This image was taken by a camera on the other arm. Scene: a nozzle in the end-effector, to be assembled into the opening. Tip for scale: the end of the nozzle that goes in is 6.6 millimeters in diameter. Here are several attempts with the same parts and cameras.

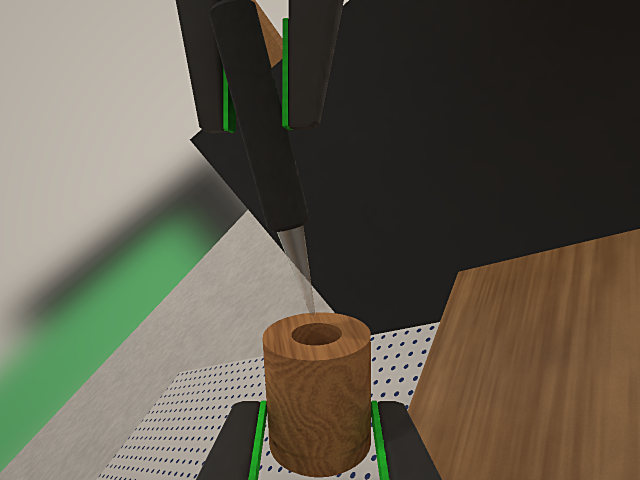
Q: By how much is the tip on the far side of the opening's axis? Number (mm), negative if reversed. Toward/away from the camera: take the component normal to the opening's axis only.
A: 5.6
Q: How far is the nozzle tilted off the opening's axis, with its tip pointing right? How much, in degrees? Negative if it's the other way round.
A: 12.2
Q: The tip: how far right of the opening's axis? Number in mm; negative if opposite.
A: -0.8
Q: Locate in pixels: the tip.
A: [312, 314]
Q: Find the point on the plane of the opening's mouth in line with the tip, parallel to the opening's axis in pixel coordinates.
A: [313, 323]
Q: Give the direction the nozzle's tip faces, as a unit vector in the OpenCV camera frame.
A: [0.24, 0.95, 0.19]

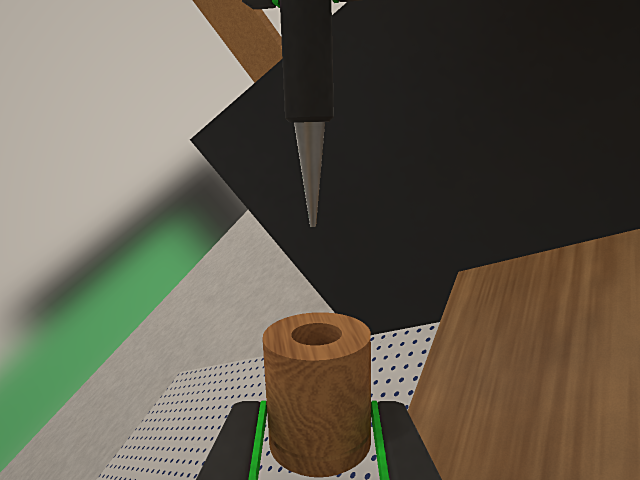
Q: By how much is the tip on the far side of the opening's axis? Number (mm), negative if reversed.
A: 0.0
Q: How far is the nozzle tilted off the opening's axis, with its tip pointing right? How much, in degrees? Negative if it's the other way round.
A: 0.0
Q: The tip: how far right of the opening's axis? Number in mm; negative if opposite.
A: 0.0
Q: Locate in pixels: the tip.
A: [313, 226]
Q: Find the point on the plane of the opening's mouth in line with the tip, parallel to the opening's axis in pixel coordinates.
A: [316, 333]
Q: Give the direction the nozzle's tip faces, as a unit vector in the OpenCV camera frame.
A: [0.03, 0.97, 0.23]

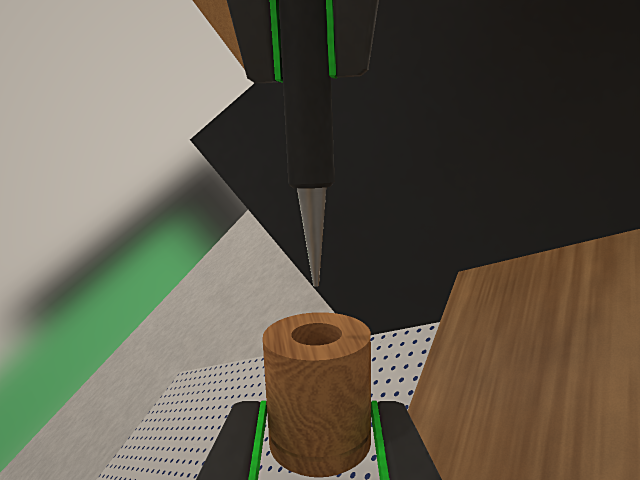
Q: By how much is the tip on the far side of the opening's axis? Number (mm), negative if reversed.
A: 0.0
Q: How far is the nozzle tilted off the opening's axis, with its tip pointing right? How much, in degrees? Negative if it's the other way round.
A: 0.6
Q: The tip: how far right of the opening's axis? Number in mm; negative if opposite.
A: 0.2
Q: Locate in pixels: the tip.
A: [316, 285]
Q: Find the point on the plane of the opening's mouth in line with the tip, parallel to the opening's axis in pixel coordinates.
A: [317, 333]
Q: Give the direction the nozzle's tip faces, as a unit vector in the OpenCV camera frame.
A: [0.04, 0.99, 0.15]

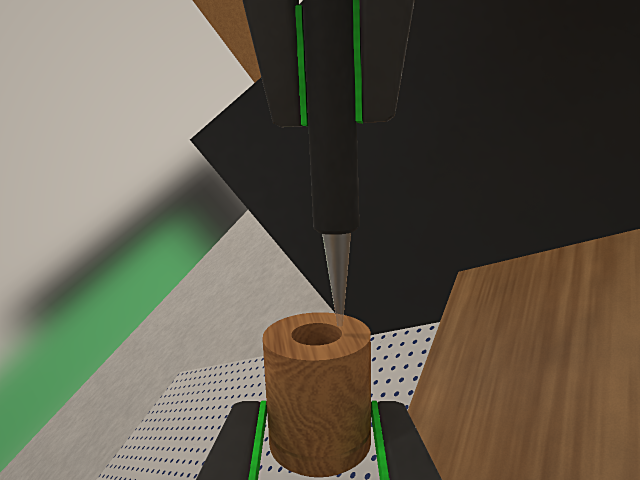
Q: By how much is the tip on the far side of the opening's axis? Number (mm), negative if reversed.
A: -0.6
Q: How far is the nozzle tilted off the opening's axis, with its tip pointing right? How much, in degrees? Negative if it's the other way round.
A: 0.9
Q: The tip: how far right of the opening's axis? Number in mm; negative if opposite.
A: 5.6
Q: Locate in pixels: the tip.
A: [340, 325]
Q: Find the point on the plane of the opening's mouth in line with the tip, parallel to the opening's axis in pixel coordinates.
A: [340, 334]
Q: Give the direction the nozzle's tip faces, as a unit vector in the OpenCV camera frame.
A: [0.04, 0.98, 0.20]

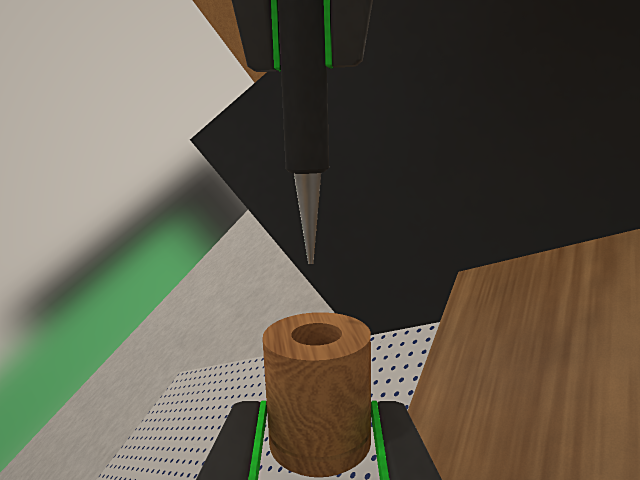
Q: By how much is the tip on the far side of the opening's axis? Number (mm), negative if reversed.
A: 9.0
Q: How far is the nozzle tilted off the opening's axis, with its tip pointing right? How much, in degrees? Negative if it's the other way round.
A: 0.0
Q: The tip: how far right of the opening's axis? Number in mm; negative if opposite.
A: -0.9
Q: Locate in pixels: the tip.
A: [310, 263]
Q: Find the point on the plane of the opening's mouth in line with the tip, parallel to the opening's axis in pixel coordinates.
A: [312, 318]
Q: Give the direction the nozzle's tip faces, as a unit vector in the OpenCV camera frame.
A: [0.03, 0.97, 0.23]

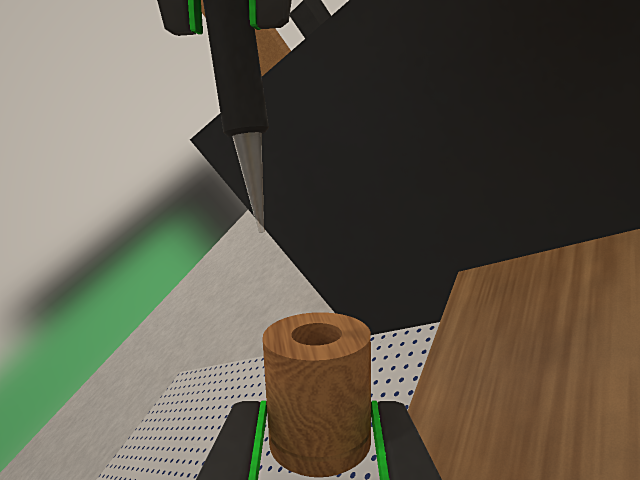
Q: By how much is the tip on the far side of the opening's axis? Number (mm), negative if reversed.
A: 5.2
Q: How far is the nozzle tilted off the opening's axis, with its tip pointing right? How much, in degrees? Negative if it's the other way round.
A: 5.4
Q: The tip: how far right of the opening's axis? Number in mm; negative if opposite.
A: -11.8
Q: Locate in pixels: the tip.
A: [261, 232]
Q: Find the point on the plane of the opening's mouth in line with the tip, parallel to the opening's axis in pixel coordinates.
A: [267, 327]
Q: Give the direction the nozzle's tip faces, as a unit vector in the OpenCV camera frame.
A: [0.13, 0.98, 0.11]

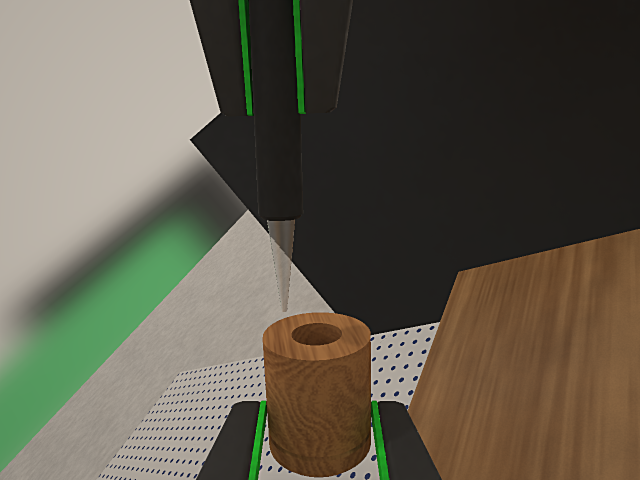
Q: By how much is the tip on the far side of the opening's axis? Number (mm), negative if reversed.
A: 3.1
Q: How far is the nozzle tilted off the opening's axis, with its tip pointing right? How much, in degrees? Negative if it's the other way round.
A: -0.7
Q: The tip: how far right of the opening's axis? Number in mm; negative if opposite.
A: -7.5
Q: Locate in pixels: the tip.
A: [284, 311]
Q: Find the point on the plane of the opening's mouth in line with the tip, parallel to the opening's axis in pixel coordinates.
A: [285, 329]
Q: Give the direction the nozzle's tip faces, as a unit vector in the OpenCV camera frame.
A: [0.02, 0.98, 0.19]

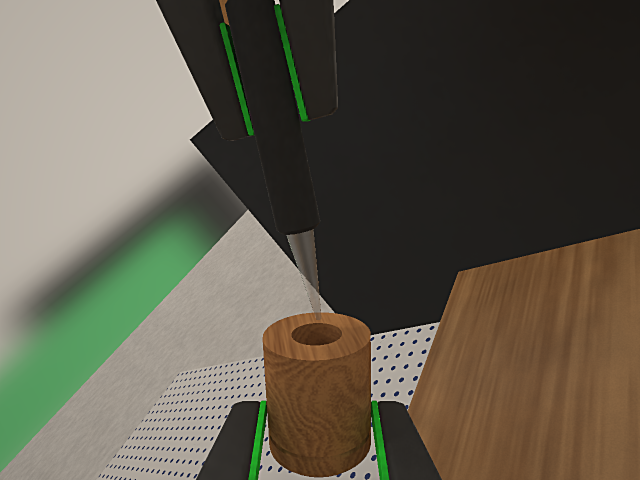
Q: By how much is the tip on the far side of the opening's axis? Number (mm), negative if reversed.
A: 3.2
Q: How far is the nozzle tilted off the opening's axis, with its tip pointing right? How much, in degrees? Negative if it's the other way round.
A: 9.9
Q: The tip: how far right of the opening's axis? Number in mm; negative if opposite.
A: 0.7
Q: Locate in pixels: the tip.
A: [318, 318]
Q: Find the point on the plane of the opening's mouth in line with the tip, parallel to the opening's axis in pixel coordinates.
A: [319, 327]
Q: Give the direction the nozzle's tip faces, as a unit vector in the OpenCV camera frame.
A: [0.20, 0.96, 0.22]
